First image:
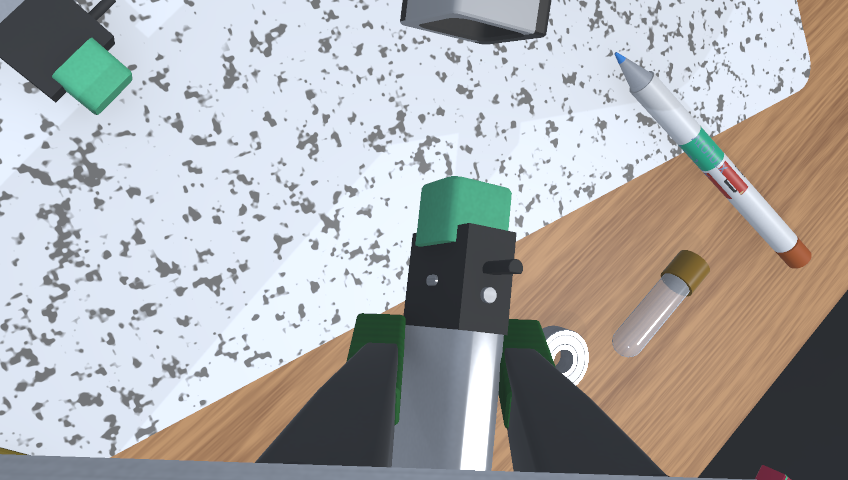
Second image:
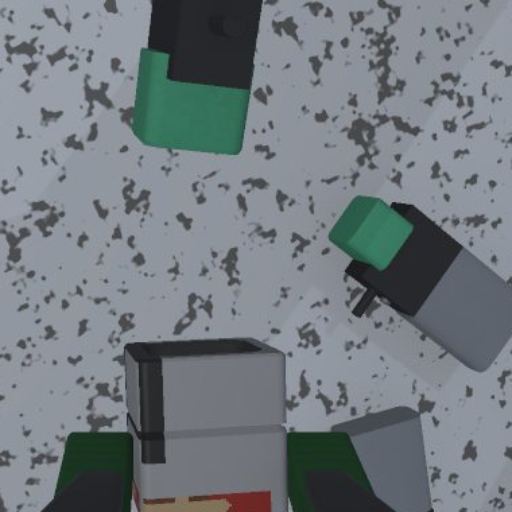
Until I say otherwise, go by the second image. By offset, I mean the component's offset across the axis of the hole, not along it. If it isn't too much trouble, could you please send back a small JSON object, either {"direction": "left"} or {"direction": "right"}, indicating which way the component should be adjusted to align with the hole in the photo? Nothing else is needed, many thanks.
{"direction": "right"}

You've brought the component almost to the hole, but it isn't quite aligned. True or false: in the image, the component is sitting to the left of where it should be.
True

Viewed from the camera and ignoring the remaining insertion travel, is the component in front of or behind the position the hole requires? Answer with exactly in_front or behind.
in_front

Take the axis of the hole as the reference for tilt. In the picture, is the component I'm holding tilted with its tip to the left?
Yes

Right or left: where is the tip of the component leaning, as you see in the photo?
left

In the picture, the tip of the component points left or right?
left

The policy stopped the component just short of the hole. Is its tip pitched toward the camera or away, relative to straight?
Its tip is pitched away from the camera.

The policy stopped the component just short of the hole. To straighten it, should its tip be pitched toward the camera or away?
Its tip should be pitched toward the camera.

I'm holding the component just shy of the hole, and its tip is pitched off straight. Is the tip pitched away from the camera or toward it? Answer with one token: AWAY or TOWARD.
AWAY
